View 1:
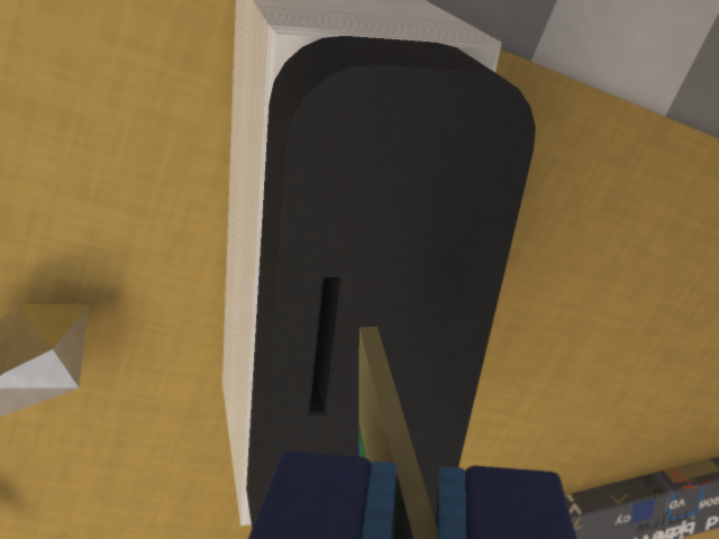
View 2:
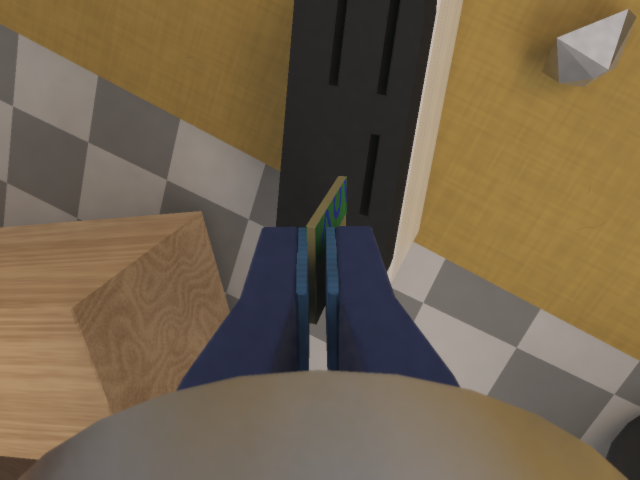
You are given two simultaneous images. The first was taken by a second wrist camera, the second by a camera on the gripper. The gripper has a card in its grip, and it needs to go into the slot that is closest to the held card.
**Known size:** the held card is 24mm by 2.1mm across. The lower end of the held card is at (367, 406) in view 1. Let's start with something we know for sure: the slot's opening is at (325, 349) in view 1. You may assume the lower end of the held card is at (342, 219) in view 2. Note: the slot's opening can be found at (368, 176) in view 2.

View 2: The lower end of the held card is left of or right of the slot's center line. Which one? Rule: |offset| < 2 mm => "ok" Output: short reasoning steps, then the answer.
Leading end at (342, 219), slot at (368, 176)
Gap along the axis ≈ 20.2 mm
Pushed straight in, it lands at (363, 193)
Its miss has a component of 4.5 px left
Scale that way ≈ 3.43 px/mm
Offset = 4.5 / 3.43 = 1.3 mm
Final answer: ok
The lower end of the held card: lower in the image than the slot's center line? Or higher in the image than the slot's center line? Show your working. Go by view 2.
Leading end at (342, 219), slot at (368, 176)
Gap along the axis ≈ 20.2 mm
Pushed straight in, it lands at (363, 193)
Its miss has a component of 17.2 px down in the image
Scale that way ≈ 3.32 px/mm
Offset = 17.2 / 3.32 = 5.2 mm
Final answer: lower
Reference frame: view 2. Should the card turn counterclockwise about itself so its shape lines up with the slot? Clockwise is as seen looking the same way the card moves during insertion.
no
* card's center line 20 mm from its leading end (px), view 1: (397, 535)
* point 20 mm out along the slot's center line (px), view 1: (356, 439)
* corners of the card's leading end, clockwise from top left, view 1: (359, 326), (377, 325), (373, 477), (358, 478)
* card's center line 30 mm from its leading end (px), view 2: (313, 272)
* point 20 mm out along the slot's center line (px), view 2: (347, 201)
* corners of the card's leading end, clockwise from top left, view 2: (338, 175), (346, 176), (345, 261), (338, 260)
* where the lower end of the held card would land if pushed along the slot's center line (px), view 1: (333, 319)
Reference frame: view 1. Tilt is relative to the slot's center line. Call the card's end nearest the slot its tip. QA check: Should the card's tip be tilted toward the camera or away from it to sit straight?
The tip should be tilted 2° toward the camera.
